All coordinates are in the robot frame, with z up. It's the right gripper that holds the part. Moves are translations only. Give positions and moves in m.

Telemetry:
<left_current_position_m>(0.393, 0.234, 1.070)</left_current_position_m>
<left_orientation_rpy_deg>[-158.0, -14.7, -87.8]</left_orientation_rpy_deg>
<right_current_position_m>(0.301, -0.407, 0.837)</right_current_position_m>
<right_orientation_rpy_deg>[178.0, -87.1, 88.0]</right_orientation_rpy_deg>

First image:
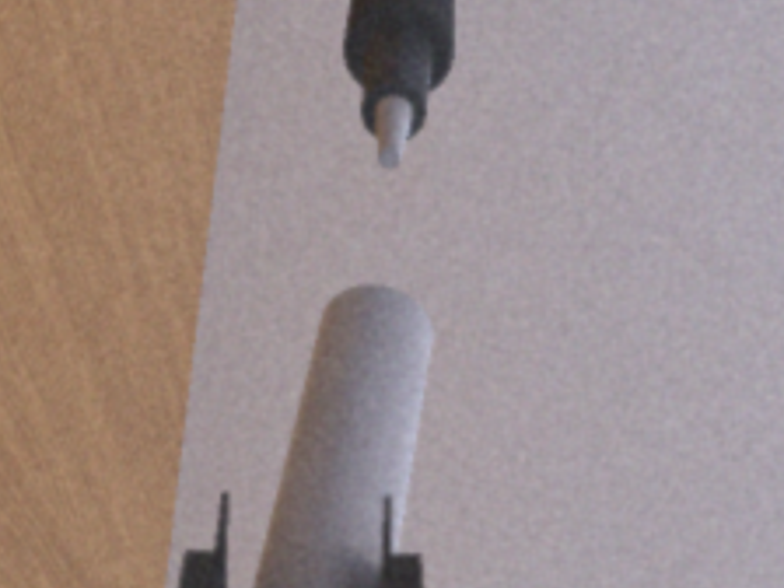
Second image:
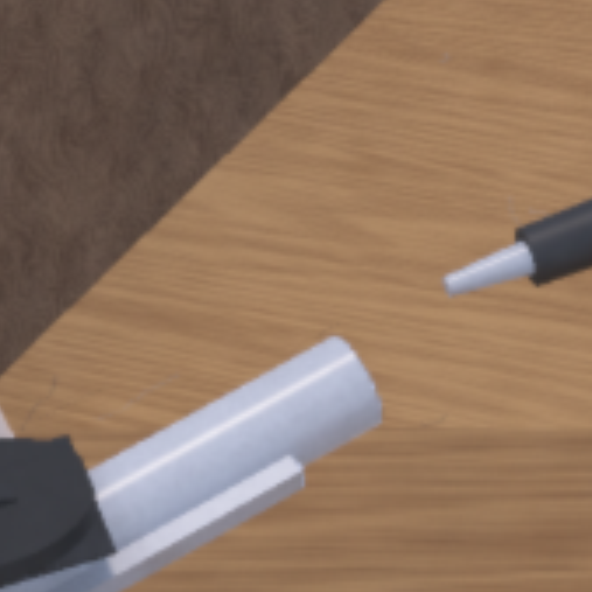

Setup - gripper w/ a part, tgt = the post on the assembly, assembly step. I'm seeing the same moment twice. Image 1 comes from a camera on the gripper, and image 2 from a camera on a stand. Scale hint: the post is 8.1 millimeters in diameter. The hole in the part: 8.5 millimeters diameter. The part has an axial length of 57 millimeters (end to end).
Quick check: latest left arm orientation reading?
[-158.0, -14.7, -87.8]
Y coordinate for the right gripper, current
-0.407
